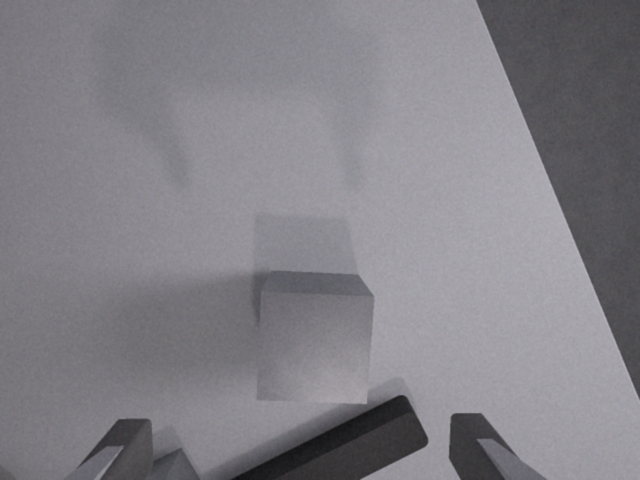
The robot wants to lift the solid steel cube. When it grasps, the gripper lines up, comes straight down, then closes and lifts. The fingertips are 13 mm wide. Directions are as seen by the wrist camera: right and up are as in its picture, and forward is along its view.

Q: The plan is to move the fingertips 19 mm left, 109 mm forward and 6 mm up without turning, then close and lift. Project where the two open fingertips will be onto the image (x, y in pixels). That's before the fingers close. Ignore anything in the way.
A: [202, 333] and [355, 332]

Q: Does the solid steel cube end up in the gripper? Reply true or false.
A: false
